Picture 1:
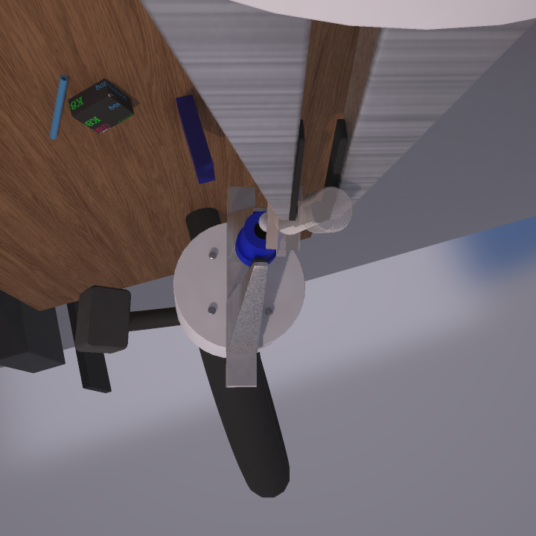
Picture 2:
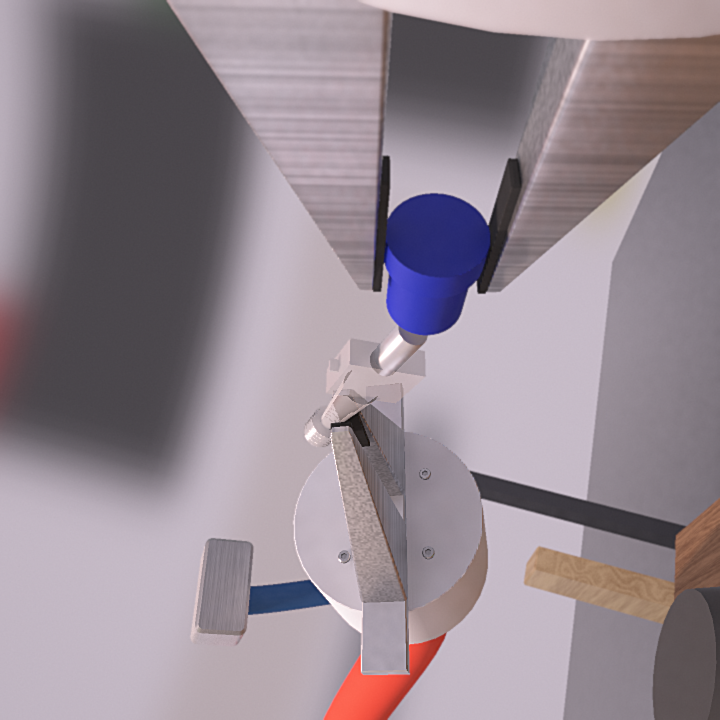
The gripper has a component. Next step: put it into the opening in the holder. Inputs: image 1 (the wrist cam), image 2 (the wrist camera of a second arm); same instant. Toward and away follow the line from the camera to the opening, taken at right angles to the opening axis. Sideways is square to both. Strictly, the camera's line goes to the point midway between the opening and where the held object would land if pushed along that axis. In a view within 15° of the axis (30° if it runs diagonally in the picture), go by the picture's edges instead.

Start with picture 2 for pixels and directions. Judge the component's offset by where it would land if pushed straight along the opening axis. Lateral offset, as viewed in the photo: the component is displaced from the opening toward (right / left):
Left

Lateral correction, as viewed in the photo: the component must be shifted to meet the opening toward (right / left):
Right

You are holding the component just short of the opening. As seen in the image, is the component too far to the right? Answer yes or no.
No

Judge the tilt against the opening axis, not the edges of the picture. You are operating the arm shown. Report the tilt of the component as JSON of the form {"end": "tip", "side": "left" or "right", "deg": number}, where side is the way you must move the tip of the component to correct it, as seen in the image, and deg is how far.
{"end": "tip", "side": "left", "deg": 19}

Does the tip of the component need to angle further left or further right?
Further left
